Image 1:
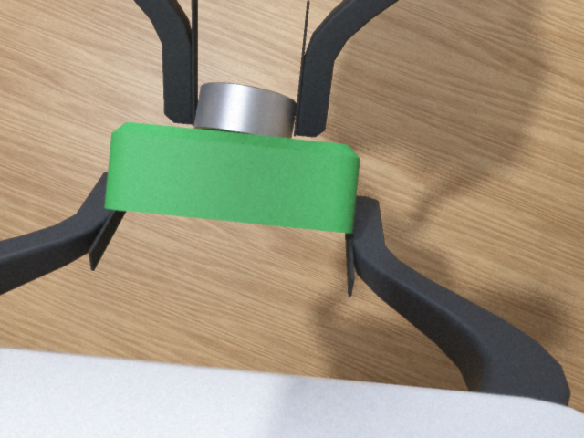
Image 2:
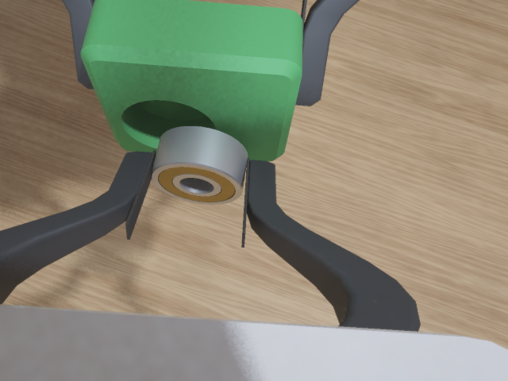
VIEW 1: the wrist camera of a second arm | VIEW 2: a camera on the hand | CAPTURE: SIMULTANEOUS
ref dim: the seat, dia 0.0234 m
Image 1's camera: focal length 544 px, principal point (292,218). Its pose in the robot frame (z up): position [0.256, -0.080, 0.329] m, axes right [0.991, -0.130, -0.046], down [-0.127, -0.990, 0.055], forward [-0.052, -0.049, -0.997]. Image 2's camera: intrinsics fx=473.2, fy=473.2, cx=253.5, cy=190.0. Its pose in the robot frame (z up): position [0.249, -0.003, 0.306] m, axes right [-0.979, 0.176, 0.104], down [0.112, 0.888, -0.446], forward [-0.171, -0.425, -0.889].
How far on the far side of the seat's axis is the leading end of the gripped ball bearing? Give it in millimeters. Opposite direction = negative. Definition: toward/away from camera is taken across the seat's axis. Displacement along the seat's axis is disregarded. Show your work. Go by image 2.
Image 2: leading end at (203,151), seat at (169,128)
Image 1: leading end at (242,137), seat at (276,149)
Let g be the gap along the axis, d the offset away from image 2's camera, and s the offset to the right in image 2
s ≈ 9.2 mm
In image 2 it looks 4.2 mm out along the axis: 0.86 g + 0.52 d - 0.02 s = 4.2
In image 1 it looks 2.0 mm out along the axis: 1.0 g - 0.1 d - 0.02 s = 2.0
Solving: g = 2.6 mm, d = 4.1 mm
So: 4.1
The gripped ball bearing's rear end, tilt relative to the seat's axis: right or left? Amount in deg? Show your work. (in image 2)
Leading end at (203,151)
10 mm back along its center line: (196,185)
If it were straight, that would be at (199,186)
The difference has a component of 2.9 px left
At about 4.07 px/mm, that's 2.9 / 4.07 = 0.7 mm
Its rear end leans asin(0.7 / 10) = 4° that way, so its leading end points right
So: Left, 4°
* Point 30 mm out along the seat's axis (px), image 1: (290,15)
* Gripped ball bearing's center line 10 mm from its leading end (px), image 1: (249,95)
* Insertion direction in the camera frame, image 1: [-0.10, 0.99, 0.03]
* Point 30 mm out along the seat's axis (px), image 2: (151,243)
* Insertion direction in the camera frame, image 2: [0.05, -0.90, 0.42]
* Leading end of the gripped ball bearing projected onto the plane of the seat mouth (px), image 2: (204,142)
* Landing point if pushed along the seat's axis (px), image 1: (241,148)
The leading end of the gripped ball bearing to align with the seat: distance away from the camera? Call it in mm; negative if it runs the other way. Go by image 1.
-6.1
